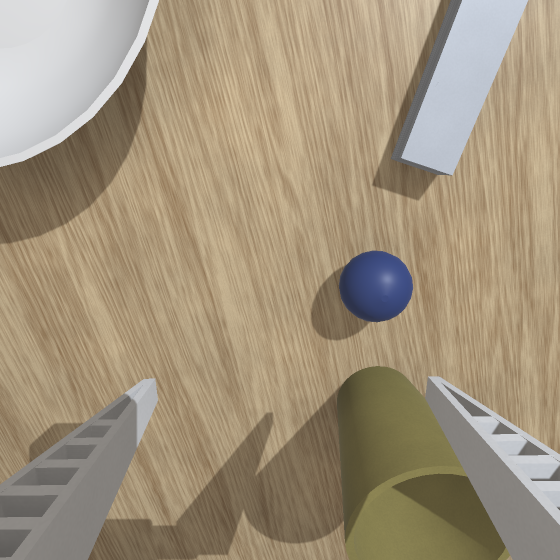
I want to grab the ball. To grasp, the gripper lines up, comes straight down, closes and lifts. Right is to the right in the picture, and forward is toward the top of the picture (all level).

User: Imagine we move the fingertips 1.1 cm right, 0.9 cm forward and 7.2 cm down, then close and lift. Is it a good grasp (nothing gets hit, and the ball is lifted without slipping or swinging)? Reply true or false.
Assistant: false

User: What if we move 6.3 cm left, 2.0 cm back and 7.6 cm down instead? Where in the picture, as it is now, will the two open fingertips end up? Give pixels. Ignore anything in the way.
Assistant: [87, 338] and [246, 337]

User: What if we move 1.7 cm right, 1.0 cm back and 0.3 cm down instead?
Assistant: [215, 412] and [471, 410]

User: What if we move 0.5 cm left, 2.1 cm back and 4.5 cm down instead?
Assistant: [182, 370] and [369, 368]

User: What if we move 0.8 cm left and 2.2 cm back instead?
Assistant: [138, 448] and [393, 446]

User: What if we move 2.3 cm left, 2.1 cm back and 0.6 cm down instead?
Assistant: [102, 432] and [346, 430]

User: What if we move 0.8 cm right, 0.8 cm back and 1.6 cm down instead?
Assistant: [194, 381] and [427, 379]

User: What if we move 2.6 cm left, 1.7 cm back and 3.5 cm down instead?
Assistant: [125, 375] and [326, 373]

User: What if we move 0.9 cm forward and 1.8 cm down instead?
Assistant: [171, 338] and [408, 336]
